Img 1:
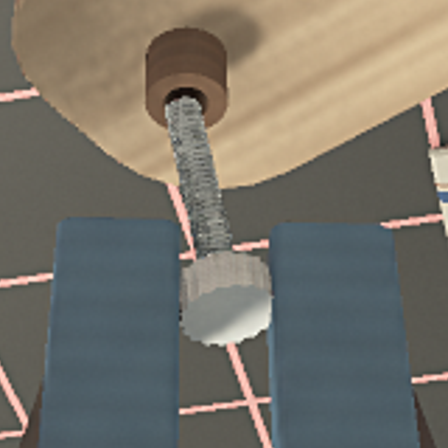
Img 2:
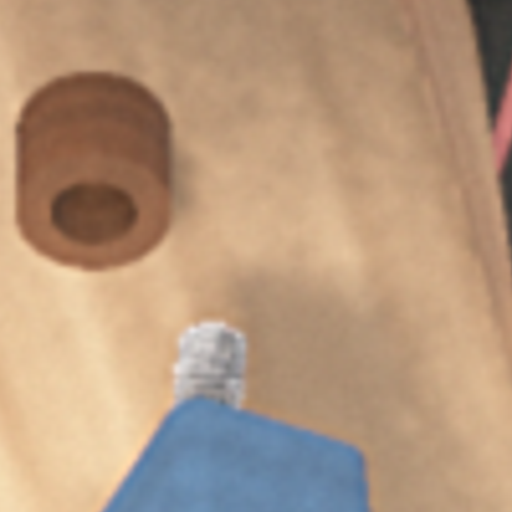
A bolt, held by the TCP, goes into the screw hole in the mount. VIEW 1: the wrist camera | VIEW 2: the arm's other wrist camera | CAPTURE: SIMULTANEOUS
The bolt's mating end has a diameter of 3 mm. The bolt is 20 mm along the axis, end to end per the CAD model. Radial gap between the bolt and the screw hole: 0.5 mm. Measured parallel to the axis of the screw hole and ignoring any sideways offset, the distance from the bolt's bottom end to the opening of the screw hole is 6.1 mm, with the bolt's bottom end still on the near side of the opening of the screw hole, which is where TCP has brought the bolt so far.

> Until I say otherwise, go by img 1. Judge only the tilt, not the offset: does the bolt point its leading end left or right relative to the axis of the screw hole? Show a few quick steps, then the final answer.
Leading end at x=182, y=109
10 mm back along its center line: x=204, y=208
If it were straight, that would be at x=181, y=205
The difference has a component of 23.2 px right
At about 13.25 px/mm, that's 23.2 / 13.25 = 1.8 mm
Its back end leans asin(1.8 / 10) = 10° that way, so its leading end points left
So: left
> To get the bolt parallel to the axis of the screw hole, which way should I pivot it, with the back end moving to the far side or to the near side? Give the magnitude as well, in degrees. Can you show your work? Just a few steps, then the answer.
If it were straight, the bolt would be seen about 45° from end-on
It's seen about 49° from end-on
Its back end leans 49 - 45 = 4° to the far side, so its leading end points to the near side
So: 4 degrees to the near side
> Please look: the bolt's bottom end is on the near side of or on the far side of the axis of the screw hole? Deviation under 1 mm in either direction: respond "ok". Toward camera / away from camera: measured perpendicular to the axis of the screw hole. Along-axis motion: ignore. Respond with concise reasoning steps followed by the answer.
Img 1: leading end at x=182, y=109, screw hole at x=186, y=103
Img 2: leading end at x=213, y=342, screw hole at x=93, y=213
Let g be the gap along the axis, d the offset away from img 1's camera, and s the offset to the right in img 1
s ≈ -0.3 mm
In img 1 it looks 0.5 mm out along the axis: 0.71 g + 0.7 d = 0.5
In img 2 it looks 5.5 mm out along the axis: 0.68 g - 0.29 d + 0.67 s = 5.5
Solving: g = 6.1 mm, d = -5.4 mm
So: near side
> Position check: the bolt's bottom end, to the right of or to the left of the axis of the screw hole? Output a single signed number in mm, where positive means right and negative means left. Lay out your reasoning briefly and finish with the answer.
Leading end at x=182, y=109, screw hole at x=186, y=103
Gap along the axis ≈ 6.1 mm
Pushed straight in, it lands at x=182, y=55
Its miss has a component of 3.8 px left
Scale that way ≈ 11.85 px/mm
Offset = 3.8 / 11.85 = 0.3 mm
So: -0.3
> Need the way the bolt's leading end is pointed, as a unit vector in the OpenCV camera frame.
[-0.15, -0.64, 0.75]
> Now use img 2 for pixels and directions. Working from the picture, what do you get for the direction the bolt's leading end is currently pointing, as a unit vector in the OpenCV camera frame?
[0.14, -0.72, 0.68]
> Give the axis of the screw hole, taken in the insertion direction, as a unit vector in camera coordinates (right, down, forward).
[0.02, -0.61, 0.79]
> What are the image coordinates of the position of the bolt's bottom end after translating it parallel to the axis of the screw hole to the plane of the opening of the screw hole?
x=209, y=244
